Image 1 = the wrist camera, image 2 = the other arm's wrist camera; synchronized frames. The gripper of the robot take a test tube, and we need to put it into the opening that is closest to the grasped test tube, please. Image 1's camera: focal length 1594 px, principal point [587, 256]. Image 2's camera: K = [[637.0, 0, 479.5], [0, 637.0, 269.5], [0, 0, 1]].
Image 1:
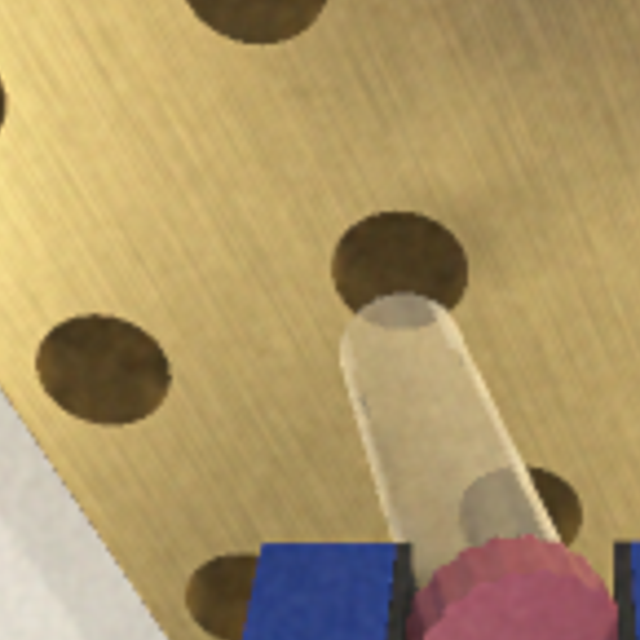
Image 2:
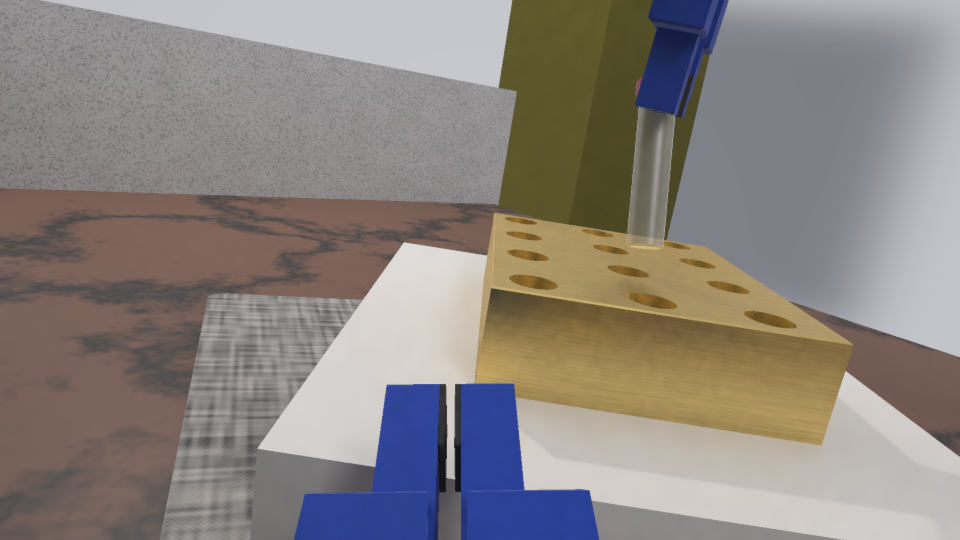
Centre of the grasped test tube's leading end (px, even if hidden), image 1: [399, 346]
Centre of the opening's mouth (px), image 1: [400, 271]
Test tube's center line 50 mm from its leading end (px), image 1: [483, 565]
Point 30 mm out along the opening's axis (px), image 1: [378, 413]
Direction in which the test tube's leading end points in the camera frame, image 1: [-0.26, -0.34, 0.91]
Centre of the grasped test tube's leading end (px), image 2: [644, 247]
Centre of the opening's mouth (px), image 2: [628, 271]
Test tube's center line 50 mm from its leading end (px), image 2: [656, 121]
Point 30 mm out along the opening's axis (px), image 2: [644, 197]
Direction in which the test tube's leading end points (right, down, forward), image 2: [-0.10, 0.99, -0.03]
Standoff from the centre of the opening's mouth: 10.6 mm
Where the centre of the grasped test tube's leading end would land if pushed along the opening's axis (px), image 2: [638, 273]
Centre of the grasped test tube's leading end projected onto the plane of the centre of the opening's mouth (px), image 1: [405, 300]

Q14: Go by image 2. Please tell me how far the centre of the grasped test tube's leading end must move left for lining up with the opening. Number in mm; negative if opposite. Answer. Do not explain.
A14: 4.1

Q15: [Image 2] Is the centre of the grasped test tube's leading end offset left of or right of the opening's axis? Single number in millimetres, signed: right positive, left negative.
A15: 4.1

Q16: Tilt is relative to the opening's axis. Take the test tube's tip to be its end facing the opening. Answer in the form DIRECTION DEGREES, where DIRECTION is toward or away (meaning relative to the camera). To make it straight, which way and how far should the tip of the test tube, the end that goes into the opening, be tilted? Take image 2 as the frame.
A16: away 14

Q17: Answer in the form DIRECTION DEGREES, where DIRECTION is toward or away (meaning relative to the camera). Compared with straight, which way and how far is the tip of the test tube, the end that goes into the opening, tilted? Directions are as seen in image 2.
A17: toward 14

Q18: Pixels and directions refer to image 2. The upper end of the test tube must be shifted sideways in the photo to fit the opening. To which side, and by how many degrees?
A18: Right, 7°

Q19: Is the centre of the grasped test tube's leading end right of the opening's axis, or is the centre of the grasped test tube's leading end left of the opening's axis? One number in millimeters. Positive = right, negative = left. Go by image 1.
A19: 1.2
